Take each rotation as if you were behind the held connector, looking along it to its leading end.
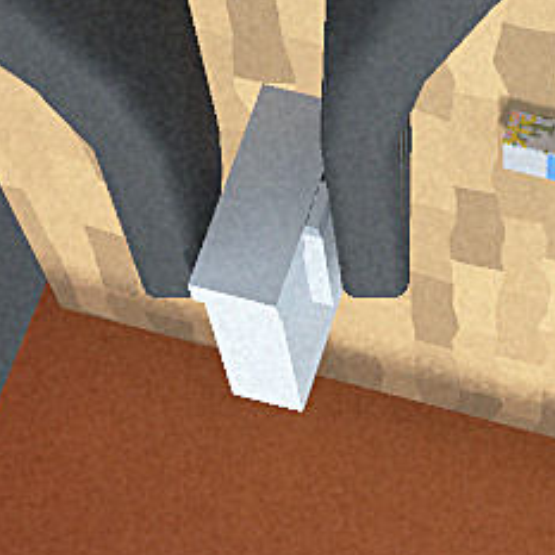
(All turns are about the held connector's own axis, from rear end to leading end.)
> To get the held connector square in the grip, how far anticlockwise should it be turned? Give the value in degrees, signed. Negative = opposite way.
15.3

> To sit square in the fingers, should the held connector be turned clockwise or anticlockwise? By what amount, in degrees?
anticlockwise, 15.3°

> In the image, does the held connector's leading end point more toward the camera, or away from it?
away
